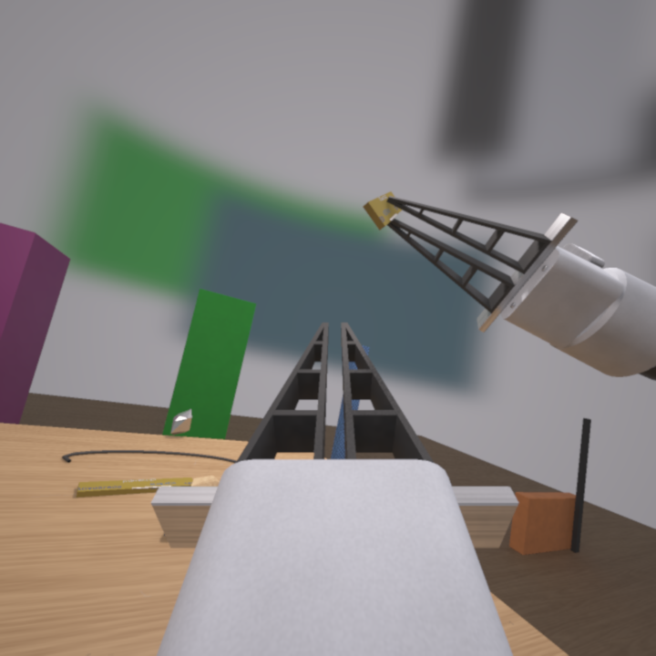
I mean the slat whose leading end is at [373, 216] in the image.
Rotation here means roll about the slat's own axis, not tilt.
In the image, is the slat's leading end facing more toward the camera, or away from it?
toward
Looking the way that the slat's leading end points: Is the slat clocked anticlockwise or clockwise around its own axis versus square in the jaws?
anticlockwise
